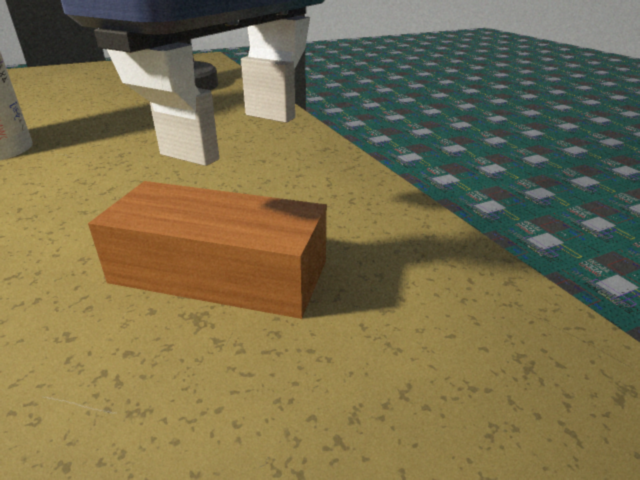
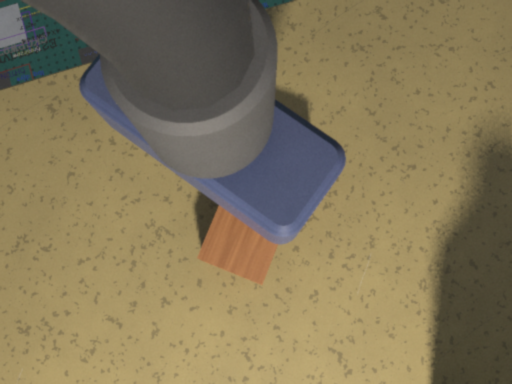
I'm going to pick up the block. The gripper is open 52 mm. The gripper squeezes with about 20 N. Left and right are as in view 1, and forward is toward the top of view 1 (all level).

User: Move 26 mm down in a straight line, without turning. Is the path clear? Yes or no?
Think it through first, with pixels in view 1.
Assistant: Path of the gripper's tip: (234, 134) to (239, 183)
Height above the table: 65 mm to 40 mm
Nothing is in the way.
Answer: Yes
